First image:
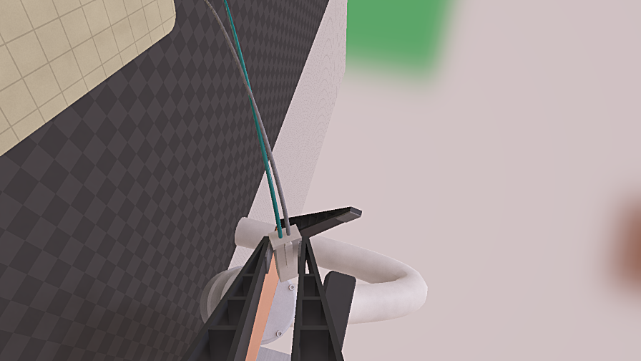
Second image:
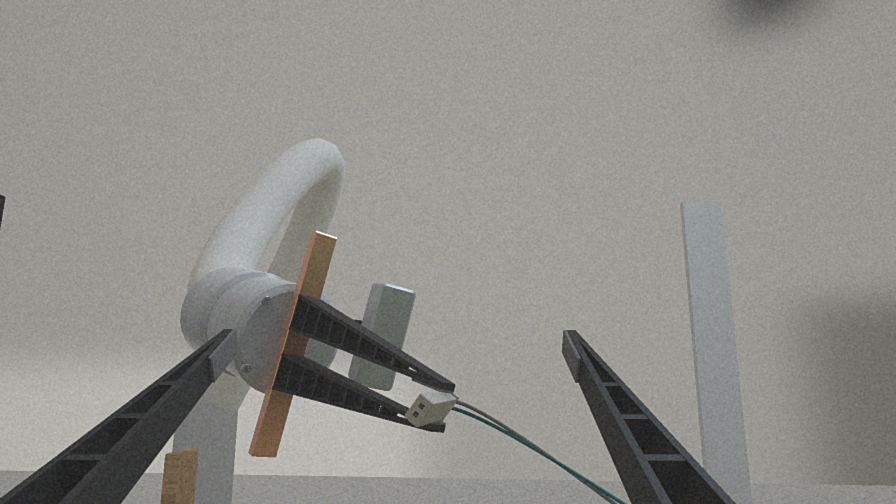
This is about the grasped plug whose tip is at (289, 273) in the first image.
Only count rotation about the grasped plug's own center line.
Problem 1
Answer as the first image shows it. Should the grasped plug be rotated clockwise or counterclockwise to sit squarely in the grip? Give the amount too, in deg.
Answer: 22° clockwise
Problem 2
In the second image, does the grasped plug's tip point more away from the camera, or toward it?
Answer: Toward
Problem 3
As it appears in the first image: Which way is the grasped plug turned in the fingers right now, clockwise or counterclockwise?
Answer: Counterclockwise
